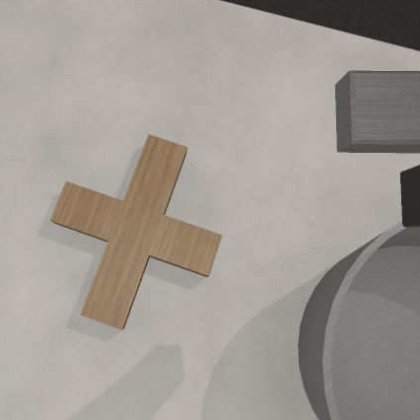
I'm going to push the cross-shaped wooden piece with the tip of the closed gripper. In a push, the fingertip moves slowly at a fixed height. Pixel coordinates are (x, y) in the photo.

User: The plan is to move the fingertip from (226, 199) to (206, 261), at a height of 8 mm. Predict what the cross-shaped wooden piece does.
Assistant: It slides, and turns clockwise by about 25° (seen from above).

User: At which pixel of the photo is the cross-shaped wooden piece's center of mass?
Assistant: (136, 229)

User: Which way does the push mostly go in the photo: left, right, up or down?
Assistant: down
